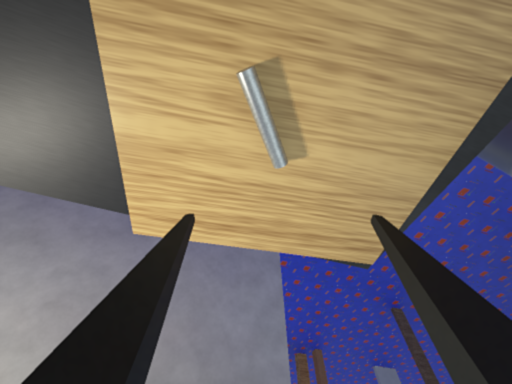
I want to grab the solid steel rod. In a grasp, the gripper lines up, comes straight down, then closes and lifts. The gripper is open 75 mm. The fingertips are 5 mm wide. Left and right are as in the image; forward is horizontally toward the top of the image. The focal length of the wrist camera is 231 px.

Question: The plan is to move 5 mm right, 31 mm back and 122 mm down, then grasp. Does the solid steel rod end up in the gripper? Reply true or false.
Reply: false
